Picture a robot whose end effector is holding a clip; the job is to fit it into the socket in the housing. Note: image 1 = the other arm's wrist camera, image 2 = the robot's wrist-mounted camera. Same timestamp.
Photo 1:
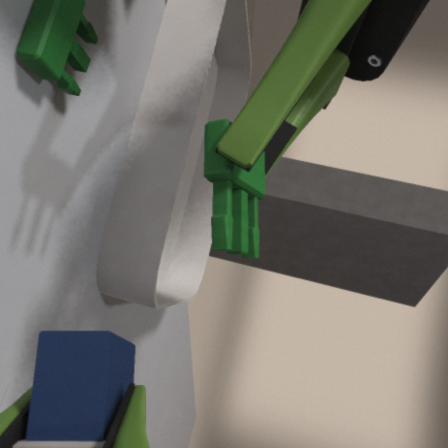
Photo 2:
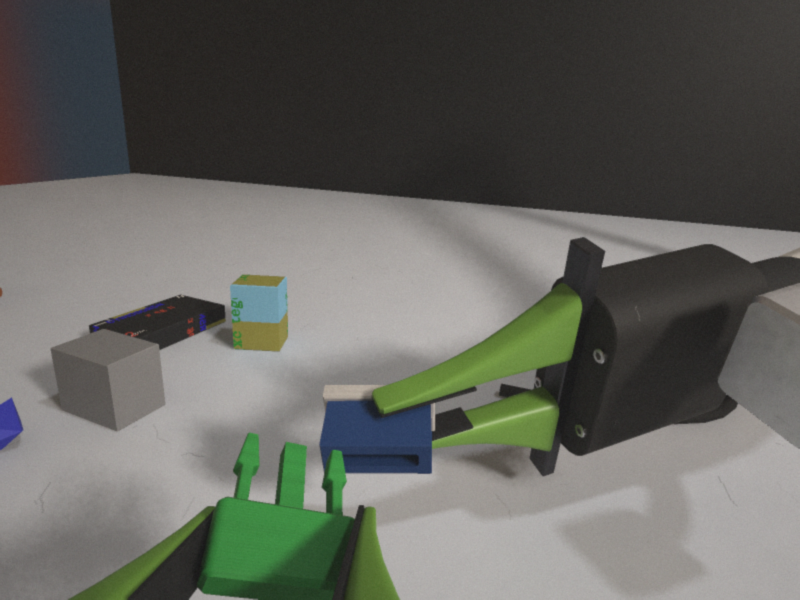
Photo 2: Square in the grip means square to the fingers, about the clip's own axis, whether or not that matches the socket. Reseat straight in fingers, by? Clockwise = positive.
-25°

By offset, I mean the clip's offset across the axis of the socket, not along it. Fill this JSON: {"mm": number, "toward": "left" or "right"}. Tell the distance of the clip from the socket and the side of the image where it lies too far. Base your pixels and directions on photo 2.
{"mm": 21, "toward": "left"}

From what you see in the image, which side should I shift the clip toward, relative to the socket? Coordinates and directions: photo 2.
The right

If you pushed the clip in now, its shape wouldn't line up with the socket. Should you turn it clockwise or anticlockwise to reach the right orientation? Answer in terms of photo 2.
Turn it anticlockwise.

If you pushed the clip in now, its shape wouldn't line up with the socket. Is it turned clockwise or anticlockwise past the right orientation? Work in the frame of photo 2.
It's turned clockwise past it.

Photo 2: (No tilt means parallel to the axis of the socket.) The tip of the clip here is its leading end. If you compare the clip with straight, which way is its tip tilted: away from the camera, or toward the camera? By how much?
Away from the camera, 2 degrees

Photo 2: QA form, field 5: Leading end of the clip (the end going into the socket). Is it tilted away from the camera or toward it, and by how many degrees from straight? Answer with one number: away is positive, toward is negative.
2°

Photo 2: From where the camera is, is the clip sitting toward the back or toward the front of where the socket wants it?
front

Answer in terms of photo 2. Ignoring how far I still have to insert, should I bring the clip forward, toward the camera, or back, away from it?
I should bring it back.

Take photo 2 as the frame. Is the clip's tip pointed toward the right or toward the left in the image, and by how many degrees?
Toward the left, 7°

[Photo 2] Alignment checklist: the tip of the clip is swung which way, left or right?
left

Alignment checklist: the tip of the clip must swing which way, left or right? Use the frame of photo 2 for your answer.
right
